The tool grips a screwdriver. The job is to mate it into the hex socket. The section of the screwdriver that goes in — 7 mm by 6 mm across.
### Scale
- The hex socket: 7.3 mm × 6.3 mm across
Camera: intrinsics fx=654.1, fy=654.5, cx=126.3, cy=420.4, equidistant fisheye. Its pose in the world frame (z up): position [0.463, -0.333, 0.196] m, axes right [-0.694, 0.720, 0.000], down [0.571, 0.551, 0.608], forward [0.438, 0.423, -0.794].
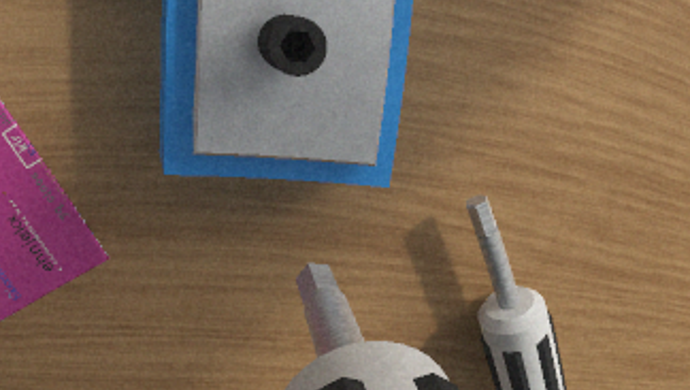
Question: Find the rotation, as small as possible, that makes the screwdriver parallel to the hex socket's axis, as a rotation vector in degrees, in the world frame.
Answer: [-4, -4, 0]
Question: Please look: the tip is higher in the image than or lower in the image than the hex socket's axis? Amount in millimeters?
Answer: 35.3 mm lower
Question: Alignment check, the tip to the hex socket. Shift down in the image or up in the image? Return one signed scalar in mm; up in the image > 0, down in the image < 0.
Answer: +35.3
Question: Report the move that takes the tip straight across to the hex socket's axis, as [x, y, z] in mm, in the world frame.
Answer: [-26.7, -23.1, 0.0]
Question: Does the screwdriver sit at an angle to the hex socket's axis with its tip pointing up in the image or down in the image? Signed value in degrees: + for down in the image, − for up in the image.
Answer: +0.1
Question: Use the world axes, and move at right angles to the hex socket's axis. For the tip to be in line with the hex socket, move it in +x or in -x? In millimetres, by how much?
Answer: 26.7 mm -x
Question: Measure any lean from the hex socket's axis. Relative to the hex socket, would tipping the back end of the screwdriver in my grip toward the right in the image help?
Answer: Yes
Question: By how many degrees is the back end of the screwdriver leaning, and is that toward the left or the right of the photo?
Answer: 5.2°, toward the left.
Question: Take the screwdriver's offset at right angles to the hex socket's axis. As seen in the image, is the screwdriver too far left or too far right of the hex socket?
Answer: Too far left
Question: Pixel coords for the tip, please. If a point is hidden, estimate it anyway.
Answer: [315, 279]
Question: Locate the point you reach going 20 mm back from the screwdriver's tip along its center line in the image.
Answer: [337, 339]
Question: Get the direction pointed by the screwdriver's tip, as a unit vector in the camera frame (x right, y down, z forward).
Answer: [0.09, -0.60, 0.79]
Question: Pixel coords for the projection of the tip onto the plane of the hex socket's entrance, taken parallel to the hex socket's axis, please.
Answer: [274, 209]
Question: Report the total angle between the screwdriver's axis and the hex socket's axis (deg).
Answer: 5.2
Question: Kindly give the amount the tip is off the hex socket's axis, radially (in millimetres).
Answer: 35.3
